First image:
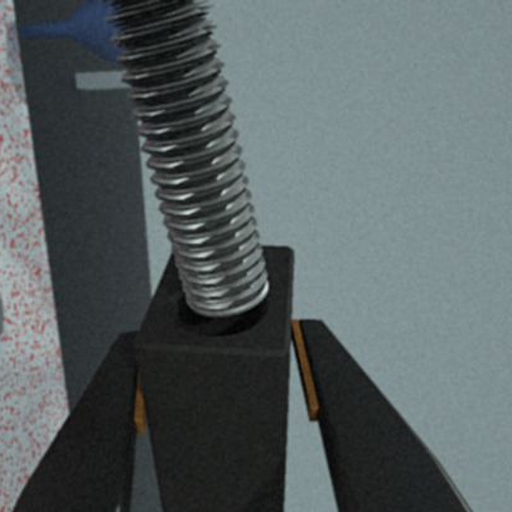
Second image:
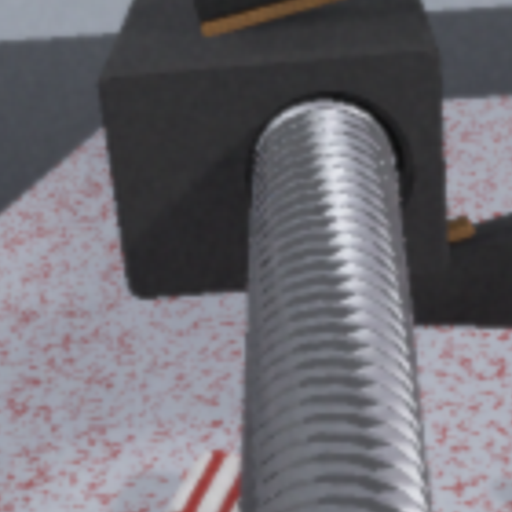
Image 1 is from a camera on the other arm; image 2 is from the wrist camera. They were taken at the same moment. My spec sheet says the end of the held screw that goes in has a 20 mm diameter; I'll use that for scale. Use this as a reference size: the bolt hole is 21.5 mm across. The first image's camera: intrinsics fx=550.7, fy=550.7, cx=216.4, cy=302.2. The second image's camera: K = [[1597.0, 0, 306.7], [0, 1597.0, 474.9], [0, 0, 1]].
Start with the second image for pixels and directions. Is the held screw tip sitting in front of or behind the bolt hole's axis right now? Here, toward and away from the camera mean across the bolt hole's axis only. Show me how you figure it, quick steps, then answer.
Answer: The second image: leading end at [323, 163], bolt hole at [330, 175]
The first image: leading end at [228, 294], bolt hole at [217, 305]
Let g be the gap along the axis, d the offset away from the second image's camera, and s the offset to the right in the second image
s ≈ -0.8 mm
In the second image it looks -1.7 mm out along the axis: 0.3 g + 0.95 d + 0.01 s = -1.7
In the first image it looks 2.4 mm out along the axis: 0.82 g + 0.11 d - 0.56 s = 2.4
Solving: g = 2.7 mm, d = -2.6 mm
Answer: In front

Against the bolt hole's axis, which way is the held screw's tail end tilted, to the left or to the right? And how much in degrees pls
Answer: Left, 1 degree

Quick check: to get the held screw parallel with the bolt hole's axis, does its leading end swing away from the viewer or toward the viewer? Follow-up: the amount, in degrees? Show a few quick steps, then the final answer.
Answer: If it were straight, the held screw would be seen about 17° from end-on
It's seen about 27° from end-on
Its tail end leans 27 - 17 = 10° away from the viewer, so its leading end points toward the viewer
Answer: Away, 10 degrees
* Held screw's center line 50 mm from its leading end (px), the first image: [172, 72]
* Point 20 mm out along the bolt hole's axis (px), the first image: [213, 229]
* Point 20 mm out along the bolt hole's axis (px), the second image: [333, 222]
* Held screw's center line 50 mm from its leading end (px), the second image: [330, 367]
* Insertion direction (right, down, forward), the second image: [-0.01, -0.47, 0.88]
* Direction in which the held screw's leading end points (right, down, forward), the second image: [-0.01, -0.62, 0.78]
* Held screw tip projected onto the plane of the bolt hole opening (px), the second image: [323, 157]
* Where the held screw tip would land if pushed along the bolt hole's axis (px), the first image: [229, 304]
